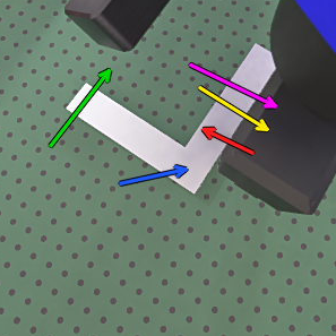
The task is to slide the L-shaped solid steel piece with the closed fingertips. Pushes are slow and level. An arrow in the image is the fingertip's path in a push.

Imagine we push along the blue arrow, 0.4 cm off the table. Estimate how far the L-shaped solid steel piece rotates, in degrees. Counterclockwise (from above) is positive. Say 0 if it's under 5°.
10
